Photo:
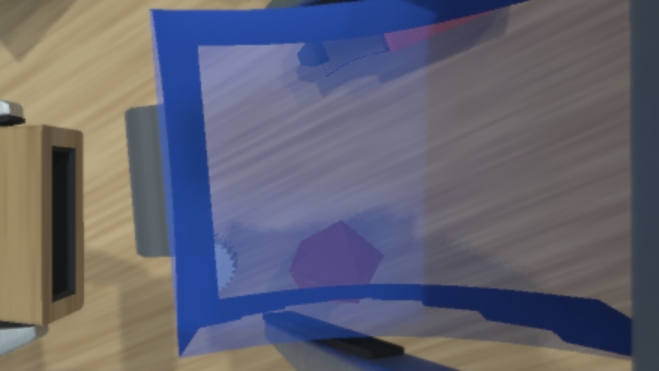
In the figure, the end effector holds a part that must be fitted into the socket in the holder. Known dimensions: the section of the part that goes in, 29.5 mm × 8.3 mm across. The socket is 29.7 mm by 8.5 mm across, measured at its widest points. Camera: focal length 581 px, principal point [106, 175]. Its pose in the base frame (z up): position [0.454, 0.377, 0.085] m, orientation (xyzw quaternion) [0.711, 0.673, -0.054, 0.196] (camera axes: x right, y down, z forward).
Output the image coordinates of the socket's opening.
[64, 222]
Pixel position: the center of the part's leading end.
[136, 182]
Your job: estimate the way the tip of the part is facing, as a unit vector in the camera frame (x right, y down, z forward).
[-0.93, 0.07, 0.35]
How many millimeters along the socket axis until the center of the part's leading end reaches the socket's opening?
15.2 mm
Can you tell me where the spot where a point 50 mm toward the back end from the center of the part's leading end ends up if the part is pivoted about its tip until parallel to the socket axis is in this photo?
[413, 182]
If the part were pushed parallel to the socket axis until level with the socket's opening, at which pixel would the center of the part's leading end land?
[70, 181]
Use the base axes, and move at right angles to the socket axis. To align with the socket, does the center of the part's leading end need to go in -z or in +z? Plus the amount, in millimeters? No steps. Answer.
+z, 4.5 mm
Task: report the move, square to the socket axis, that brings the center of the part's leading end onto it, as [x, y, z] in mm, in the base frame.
[7.7, -0.3, 4.5]
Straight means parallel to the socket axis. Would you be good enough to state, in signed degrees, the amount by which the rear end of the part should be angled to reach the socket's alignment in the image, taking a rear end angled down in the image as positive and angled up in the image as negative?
+4°
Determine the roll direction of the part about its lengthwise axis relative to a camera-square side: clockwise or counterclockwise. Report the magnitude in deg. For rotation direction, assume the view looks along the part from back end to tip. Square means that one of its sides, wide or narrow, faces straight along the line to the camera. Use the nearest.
Counterclockwise, 3°
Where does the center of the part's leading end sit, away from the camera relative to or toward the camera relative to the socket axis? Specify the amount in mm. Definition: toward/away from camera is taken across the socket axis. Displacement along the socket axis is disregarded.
Away, 2.4 mm
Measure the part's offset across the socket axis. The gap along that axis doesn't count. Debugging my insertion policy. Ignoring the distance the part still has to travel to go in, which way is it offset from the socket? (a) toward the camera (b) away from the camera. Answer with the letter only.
b
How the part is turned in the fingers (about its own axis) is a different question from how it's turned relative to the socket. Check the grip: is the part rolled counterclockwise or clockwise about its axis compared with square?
Counterclockwise
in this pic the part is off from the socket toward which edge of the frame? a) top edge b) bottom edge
a
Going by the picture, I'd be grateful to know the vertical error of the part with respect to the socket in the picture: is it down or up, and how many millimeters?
Up, 8.6 mm
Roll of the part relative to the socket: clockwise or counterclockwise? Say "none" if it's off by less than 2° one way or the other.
Counterclockwise
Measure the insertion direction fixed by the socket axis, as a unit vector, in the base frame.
[0.00, -1.00, -0.06]
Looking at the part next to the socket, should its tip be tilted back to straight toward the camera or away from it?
Its tip should be tilted back away from the camera.
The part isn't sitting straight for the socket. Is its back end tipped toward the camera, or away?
Away
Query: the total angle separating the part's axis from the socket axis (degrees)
5°
